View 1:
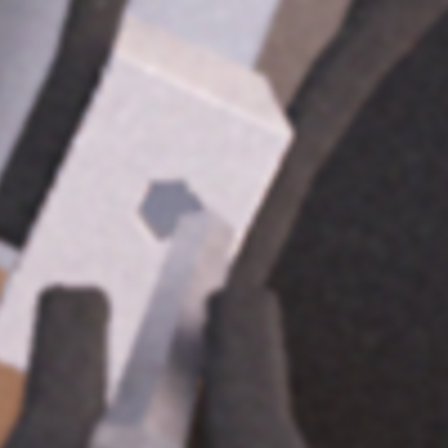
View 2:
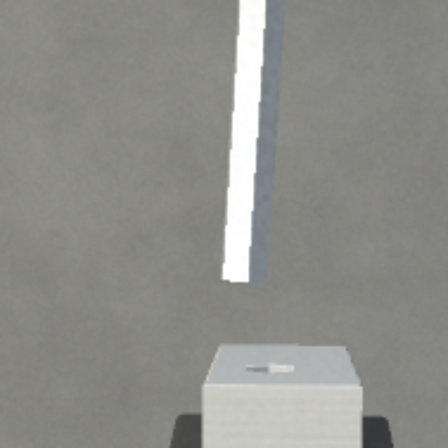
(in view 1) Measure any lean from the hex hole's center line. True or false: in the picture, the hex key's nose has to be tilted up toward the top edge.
False
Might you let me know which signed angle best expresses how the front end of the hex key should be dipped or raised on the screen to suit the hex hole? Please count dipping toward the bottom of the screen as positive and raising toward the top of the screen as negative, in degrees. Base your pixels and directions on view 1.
+3°
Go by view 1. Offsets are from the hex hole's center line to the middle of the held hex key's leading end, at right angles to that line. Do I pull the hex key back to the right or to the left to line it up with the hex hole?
left
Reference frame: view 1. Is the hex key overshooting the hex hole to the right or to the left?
right
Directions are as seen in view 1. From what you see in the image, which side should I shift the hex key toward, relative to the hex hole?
The left
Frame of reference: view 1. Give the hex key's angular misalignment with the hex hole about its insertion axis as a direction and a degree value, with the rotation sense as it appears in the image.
anticlockwise 10 deg
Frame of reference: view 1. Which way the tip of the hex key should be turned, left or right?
It should be turned to the left.
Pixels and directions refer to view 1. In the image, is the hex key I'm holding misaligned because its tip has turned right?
Yes
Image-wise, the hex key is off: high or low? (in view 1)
Low
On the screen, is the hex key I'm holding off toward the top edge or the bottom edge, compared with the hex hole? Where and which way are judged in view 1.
bottom
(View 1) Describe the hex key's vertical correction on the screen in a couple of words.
Move it up
